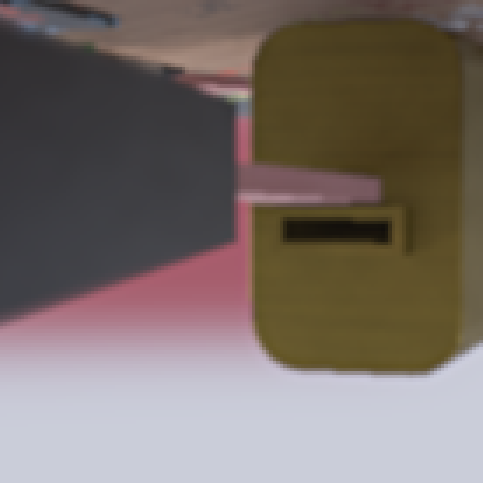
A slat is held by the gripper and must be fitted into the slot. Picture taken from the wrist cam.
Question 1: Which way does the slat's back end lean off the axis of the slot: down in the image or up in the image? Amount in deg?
2 degrees up
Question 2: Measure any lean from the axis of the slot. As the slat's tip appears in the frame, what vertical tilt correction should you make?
Tip tilted up
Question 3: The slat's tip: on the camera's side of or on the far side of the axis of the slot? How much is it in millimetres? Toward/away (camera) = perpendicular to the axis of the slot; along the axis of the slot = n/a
1 mm to the camera's side
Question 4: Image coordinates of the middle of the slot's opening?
(336, 230)
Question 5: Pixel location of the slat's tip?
(323, 190)
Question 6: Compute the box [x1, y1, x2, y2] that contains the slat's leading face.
[267, 179, 379, 202]
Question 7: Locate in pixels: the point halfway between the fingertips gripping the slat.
(123, 171)
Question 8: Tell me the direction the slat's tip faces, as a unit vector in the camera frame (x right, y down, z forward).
[0.16, 0.04, 0.99]
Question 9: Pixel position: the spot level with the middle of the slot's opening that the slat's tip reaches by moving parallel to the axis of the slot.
(337, 189)
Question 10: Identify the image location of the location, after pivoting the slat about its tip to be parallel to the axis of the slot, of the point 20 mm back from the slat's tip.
(271, 192)
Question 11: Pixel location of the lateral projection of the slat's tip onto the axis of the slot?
(321, 232)
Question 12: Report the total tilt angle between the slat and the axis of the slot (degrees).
3
